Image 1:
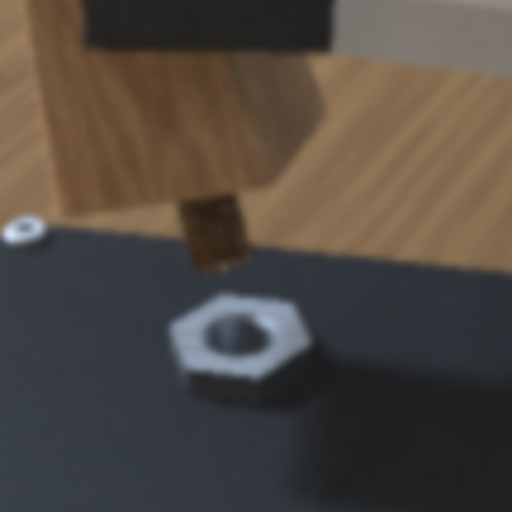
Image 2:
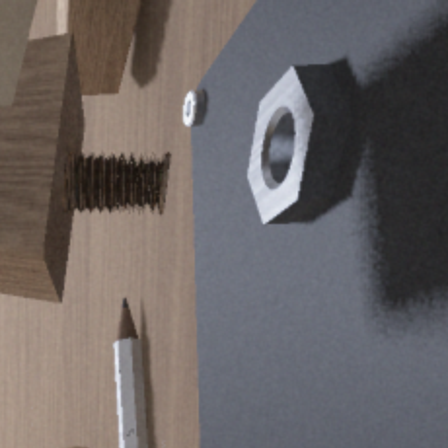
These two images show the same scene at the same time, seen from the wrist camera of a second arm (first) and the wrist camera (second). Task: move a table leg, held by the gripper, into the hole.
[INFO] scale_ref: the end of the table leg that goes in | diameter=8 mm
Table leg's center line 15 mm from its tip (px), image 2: (50, 182)
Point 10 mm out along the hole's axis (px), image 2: (197, 152)
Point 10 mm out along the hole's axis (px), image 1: (235, 269)
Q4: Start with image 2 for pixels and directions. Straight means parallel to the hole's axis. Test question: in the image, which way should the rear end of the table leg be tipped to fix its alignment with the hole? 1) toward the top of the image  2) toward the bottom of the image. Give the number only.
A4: 2
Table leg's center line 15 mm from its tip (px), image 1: (191, 146)
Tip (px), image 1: (223, 260)
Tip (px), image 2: (167, 184)
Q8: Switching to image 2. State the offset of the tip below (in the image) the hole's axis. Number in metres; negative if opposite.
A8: 0.0037
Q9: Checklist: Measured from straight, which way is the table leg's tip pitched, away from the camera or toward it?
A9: The tip is pitched 17° toward the camera.
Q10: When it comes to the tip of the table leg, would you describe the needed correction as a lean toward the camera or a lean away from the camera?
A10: Away
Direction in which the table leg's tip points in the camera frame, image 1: [0.22, 0.89, 0.40]
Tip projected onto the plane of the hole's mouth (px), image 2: (277, 179)
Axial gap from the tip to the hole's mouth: 0.0138 m
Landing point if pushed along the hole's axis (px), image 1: (229, 351)
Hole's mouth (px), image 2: (277, 148)
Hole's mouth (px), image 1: (239, 334)
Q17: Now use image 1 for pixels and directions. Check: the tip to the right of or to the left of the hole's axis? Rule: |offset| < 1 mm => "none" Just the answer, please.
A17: Left
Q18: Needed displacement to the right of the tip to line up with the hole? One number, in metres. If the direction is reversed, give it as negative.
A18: 0.0015
